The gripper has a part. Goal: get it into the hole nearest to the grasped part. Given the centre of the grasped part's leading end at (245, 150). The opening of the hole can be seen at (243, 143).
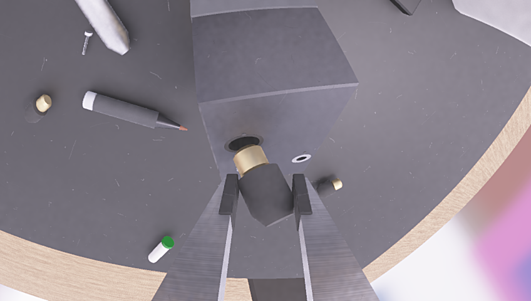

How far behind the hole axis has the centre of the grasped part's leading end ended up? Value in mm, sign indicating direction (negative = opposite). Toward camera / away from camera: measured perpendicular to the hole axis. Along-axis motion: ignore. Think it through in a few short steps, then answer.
Tip at (245, 150), hole at (243, 143)
Gap along the axis ≈ 1.3 mm
Pushed straight in, it lands at (245, 147)
Its miss has a component of 4.0 px away from the viewer
Scale that way ≈ 0.84 px/mm
Offset = 4.0 / 0.84 = 4.8 mm
=> +4.8
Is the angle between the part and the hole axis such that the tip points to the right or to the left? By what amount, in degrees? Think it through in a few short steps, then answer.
Tip at (245, 150)
30 mm back along its center line: (272, 205)
If it were straight, that would be at (258, 210)
The difference has a component of 14.9 px to the right
At about 2.2 px/mm, that's 14.9 / 2.2 = 6.8 mm
Its tail end leans asin(6.8 / 30) = 13° that way, so its tip points to the left
=> Left, 13°
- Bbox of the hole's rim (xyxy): [228, 136, 259, 150]
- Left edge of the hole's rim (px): (228, 147)
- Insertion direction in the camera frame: [-0.22, -0.90, 0.37]
